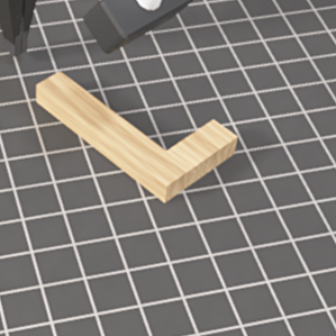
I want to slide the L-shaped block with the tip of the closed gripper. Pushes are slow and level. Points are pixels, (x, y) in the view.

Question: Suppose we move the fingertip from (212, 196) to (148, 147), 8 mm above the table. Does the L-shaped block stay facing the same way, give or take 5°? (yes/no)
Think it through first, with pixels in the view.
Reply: In the view, it goes mostly left.
The center of mass is at (133, 138).
The push's line passes through the center of mass.
Pushing left, through the center of mass, slides it with almost no turn.
Answer: yes
